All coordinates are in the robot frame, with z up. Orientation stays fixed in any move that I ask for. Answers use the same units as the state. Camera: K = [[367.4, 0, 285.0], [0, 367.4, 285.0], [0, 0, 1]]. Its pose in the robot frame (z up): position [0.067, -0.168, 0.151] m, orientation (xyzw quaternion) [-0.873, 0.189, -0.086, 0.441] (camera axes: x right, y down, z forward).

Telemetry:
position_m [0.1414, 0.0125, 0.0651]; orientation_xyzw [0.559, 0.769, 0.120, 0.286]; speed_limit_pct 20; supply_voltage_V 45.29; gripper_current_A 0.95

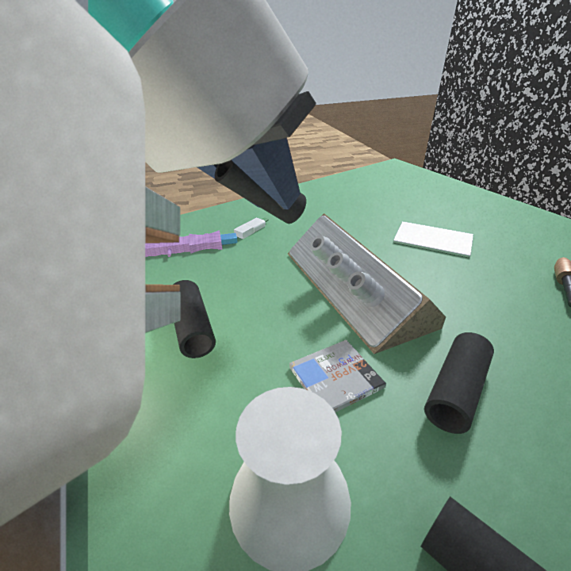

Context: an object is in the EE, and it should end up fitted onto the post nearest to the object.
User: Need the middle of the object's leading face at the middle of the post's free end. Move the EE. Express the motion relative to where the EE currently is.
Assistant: [0.0154, -0.0004, -0.0264]

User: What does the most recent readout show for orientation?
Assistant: [0.559, 0.769, 0.120, 0.286]
